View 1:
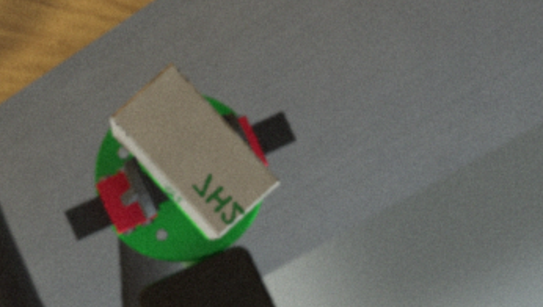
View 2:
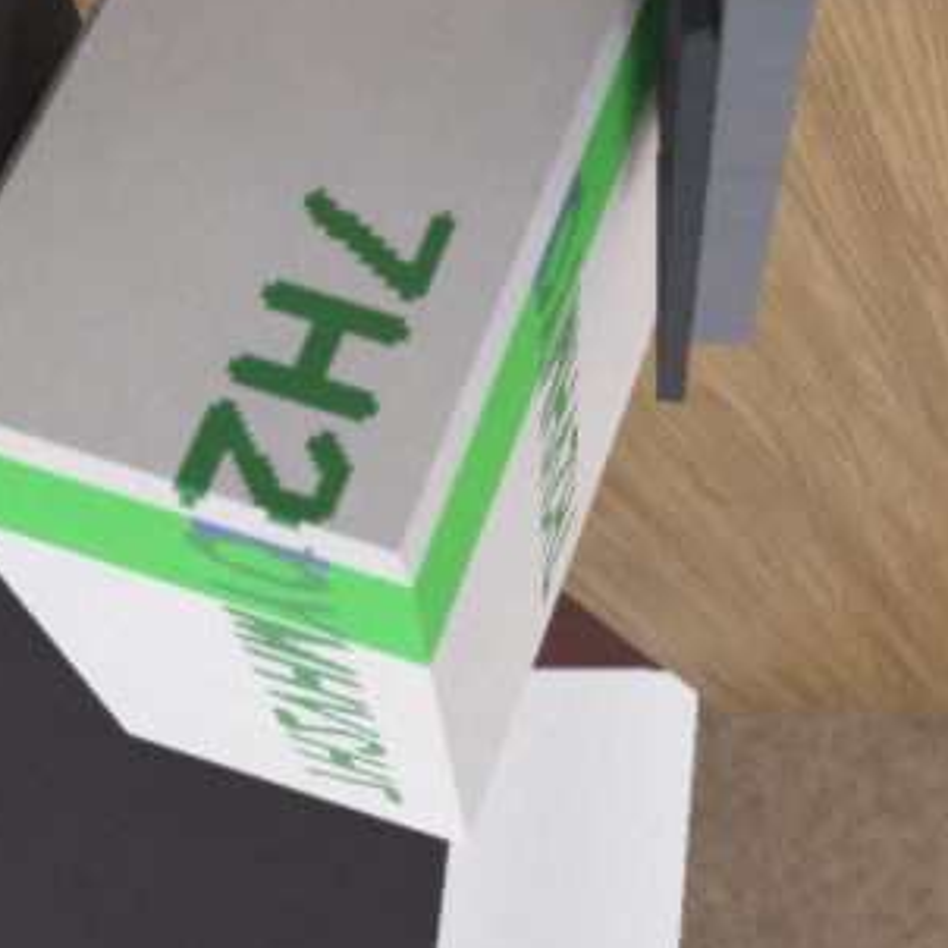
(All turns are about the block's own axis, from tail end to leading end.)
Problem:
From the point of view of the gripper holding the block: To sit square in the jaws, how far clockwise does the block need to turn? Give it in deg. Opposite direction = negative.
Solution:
-17
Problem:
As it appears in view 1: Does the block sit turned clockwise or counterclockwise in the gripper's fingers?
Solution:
counterclockwise
